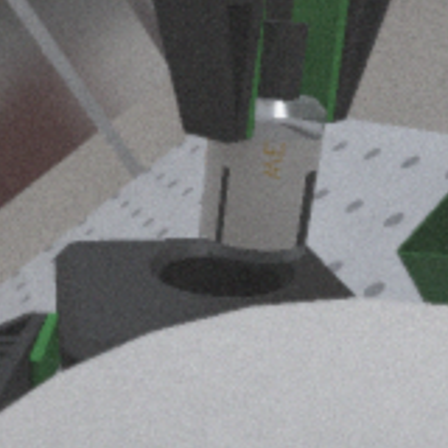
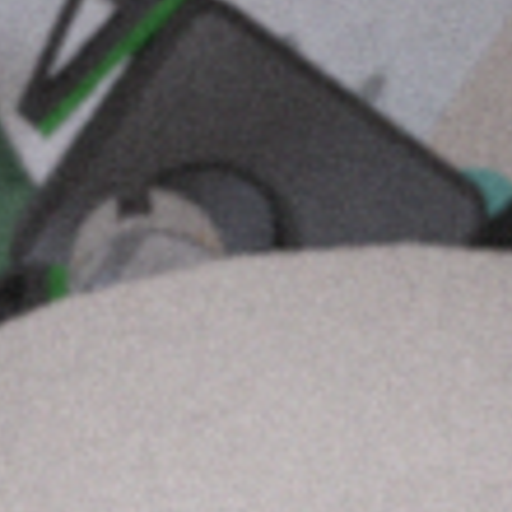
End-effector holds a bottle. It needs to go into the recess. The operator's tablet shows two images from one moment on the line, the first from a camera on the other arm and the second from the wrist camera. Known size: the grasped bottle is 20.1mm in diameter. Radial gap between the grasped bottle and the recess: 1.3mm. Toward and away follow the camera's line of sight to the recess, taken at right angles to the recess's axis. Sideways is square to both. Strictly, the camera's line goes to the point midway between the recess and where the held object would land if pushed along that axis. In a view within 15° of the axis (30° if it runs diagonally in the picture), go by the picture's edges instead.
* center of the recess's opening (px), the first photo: [220, 267]
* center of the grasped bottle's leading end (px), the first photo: [249, 255]
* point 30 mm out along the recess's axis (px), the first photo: [233, 98]
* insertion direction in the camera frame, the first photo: [-0.02, 0.89, 0.45]
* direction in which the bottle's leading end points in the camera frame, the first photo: [-0.06, 0.91, 0.42]
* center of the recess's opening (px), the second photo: [204, 256]
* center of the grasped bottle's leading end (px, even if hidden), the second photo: [146, 257]
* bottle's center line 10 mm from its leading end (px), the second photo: [147, 277]
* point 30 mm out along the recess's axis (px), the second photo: [234, 325]
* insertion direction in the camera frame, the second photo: [0.00, -0.31, 0.95]
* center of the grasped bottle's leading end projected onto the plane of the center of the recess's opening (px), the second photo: [145, 256]
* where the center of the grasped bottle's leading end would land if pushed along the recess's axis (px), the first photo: [249, 257]
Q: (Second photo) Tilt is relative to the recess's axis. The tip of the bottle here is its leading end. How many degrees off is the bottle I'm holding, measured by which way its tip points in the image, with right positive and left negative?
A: 3°
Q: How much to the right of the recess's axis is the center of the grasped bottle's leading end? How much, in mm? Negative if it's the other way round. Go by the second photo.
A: -7
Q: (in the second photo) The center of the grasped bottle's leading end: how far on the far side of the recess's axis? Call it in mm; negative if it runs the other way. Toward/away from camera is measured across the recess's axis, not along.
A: -3
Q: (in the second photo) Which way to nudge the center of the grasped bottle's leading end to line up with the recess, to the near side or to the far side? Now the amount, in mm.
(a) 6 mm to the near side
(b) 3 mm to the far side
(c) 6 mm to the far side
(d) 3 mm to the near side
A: b
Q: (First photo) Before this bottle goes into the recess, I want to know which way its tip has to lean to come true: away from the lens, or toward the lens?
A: Away from the lens
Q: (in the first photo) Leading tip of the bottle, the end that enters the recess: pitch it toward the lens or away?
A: Away
